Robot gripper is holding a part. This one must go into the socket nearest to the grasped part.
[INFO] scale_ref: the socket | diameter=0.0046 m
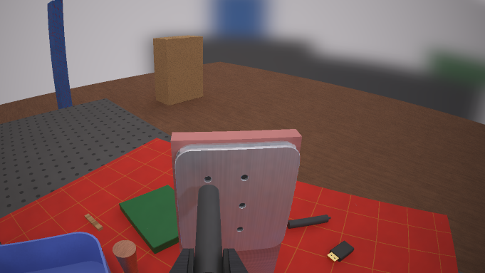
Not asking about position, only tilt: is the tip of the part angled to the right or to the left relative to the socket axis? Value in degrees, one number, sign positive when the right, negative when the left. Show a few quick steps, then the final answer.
Tip at (208, 186)
50 mm back along its center line: (208, 249)
If it were straight, that would be at (214, 249)
The difference has a component of 5.7 px to the left
At about 2.21 px/mm, that's 5.7 / 2.21 = 2.6 mm
Its rear end leans asin(2.6 / 50) = 3° that way, so its tip points to the right
Final answer: 3
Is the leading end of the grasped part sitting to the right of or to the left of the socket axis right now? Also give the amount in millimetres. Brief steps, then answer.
Tip at (208, 186), socket at (207, 179)
Gap along the axis ≈ 8.4 mm
Pushed straight in, it lands at (207, 178)
Its miss has a component of 0.1 px to the right
Scale that way ≈ 1.59 px/mm
Offset = 0.1 / 1.59 = 0.1 mm
Final answer: Right, 0.1 mm
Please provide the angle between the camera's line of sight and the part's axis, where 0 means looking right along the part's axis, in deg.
36°
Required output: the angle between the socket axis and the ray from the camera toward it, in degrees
35°
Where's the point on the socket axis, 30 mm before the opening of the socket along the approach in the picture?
(210, 210)
